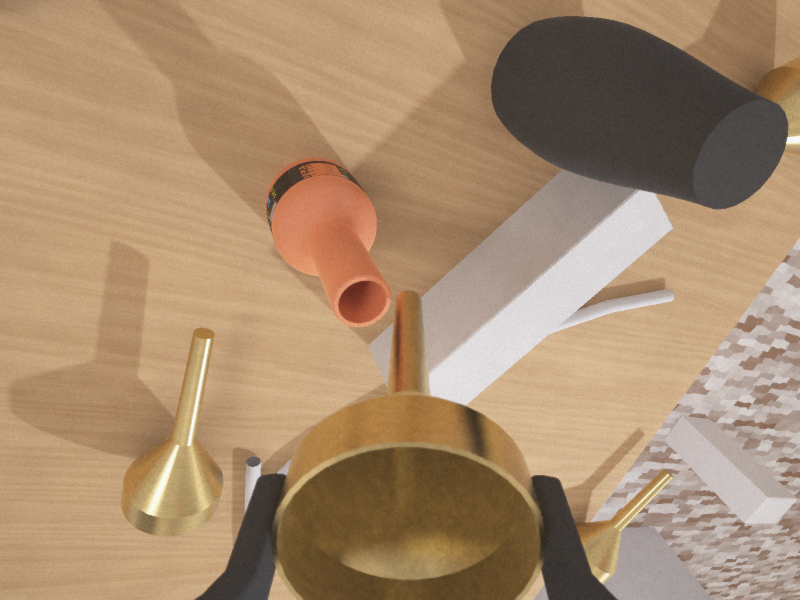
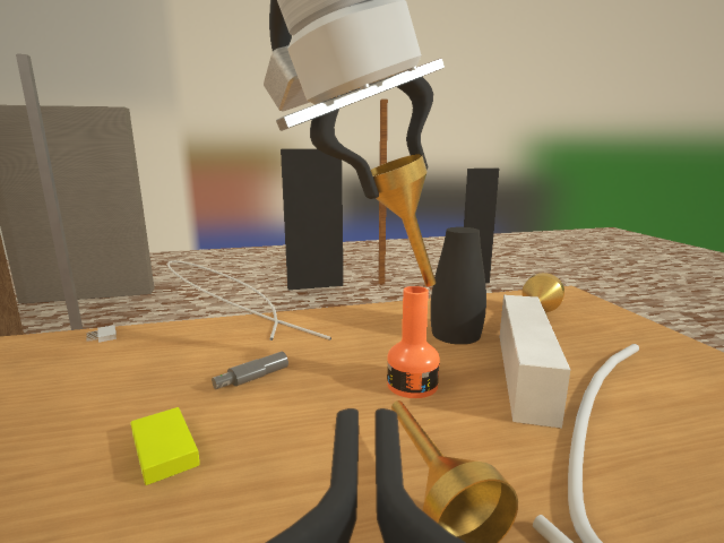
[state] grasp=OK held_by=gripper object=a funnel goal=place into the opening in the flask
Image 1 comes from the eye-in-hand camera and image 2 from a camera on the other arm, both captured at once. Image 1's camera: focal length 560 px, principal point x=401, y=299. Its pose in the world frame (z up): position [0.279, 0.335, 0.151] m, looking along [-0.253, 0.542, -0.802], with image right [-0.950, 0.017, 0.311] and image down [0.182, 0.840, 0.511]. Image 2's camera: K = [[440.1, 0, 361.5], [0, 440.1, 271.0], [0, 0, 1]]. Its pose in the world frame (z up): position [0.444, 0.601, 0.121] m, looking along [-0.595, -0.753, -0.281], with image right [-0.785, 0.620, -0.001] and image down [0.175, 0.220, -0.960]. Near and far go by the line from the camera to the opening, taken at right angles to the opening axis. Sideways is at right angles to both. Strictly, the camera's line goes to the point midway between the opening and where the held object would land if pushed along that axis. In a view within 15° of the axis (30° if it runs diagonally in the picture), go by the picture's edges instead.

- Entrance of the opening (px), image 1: x=362, y=302
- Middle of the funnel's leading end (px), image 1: x=408, y=302
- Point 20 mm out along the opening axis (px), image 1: x=384, y=346
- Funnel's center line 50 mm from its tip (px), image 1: x=408, y=416
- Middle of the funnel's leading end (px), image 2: x=430, y=283
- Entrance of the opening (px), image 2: x=415, y=289
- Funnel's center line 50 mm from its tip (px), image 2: x=407, y=212
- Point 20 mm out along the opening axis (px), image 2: x=416, y=259
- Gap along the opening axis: 2 mm
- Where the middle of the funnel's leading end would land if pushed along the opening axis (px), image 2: x=430, y=286
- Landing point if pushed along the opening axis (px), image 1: x=406, y=298
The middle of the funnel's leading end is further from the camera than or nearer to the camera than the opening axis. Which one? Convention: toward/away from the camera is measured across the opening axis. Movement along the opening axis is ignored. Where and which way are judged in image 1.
Further
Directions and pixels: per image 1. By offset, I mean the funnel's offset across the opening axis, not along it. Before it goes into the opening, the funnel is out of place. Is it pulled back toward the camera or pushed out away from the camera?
Pushed out
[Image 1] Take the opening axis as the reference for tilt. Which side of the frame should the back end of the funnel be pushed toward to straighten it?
Right
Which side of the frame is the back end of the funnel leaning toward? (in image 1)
Left
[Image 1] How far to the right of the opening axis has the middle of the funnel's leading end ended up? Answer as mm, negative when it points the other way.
+11
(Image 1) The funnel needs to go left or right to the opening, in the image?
Left
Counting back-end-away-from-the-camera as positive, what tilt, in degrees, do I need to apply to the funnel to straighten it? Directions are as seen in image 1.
15 degrees
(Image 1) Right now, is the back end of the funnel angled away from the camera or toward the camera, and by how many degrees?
Toward the camera, 15 degrees
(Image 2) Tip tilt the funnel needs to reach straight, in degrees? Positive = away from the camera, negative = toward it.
-8°
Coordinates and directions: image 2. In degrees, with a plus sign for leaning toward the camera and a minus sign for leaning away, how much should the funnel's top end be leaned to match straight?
-8°
